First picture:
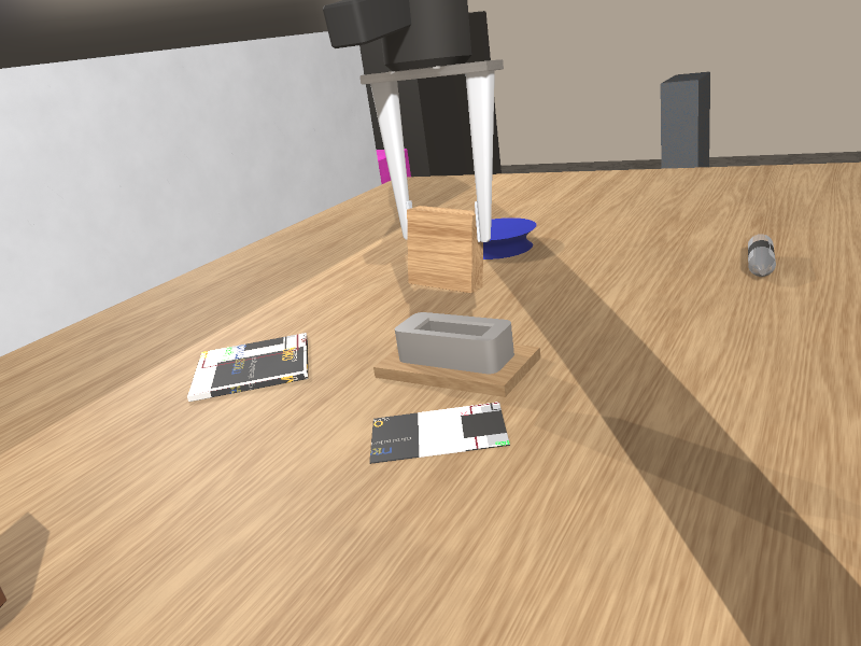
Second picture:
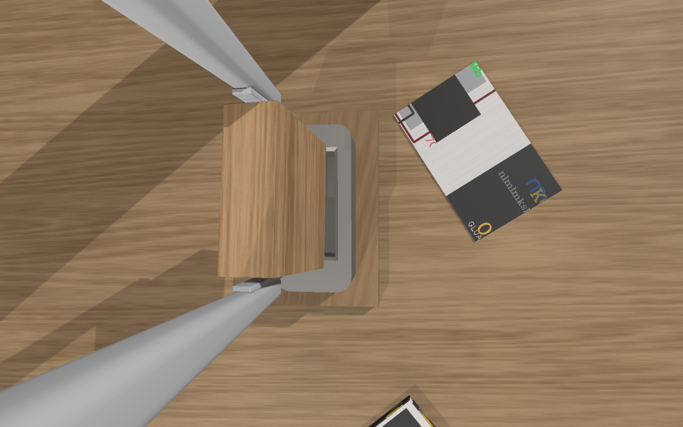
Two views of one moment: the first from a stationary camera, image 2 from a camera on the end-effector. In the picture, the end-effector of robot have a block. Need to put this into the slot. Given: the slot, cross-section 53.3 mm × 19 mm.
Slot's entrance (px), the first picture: [453, 326]
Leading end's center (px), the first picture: [445, 285]
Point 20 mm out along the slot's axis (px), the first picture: [450, 301]
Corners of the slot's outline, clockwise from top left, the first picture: [416, 328], [429, 318], [491, 324], [480, 335]
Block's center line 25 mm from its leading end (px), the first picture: [445, 251]
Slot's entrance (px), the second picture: [315, 203]
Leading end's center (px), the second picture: [305, 206]
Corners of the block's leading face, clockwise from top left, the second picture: [287, 146], [326, 144], [324, 268], [284, 267]
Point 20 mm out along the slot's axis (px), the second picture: [307, 202]
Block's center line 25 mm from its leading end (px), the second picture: [283, 199]
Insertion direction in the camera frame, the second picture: [0.12, 0.00, 0.99]
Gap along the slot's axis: 32.8 mm
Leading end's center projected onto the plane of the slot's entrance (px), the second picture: [319, 207]
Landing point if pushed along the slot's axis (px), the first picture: [450, 327]
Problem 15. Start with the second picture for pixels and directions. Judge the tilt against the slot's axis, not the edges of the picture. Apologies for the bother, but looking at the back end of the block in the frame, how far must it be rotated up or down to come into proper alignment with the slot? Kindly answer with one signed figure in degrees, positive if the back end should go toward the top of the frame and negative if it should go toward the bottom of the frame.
-4.5°
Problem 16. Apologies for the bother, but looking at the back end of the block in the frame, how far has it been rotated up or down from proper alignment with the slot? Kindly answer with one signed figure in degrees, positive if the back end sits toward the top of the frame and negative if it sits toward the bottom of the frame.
+4.5°
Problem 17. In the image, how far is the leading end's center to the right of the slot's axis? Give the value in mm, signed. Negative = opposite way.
1.8
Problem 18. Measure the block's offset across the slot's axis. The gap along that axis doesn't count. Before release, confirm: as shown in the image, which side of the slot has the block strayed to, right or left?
Right
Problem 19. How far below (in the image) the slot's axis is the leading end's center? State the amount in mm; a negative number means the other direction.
1.7
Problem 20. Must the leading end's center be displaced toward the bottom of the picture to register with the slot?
No
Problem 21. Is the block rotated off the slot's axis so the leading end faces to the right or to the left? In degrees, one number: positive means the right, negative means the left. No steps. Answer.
6.3
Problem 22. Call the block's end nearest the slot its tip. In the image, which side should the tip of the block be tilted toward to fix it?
Left
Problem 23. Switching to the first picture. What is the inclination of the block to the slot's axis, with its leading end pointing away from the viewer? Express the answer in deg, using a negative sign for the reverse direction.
-3.0
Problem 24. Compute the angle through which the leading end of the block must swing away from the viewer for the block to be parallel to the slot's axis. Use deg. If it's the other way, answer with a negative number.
3.0
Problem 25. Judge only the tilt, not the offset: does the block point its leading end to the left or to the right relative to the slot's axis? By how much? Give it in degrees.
7.2 degrees left
